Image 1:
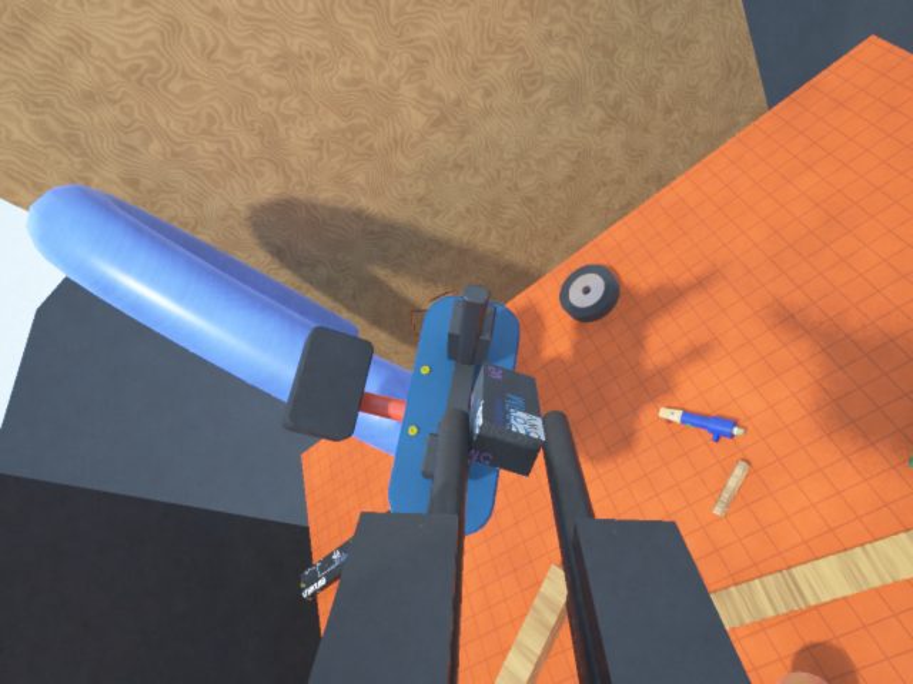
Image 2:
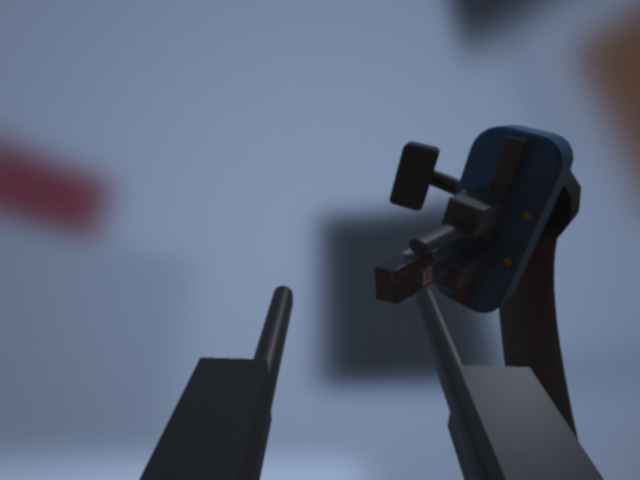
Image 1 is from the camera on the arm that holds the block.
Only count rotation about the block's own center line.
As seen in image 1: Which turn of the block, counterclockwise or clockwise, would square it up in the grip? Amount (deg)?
Counterclockwise, 18°
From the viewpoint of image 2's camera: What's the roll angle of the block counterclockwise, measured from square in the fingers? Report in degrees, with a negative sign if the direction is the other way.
18
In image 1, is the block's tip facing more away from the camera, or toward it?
Away
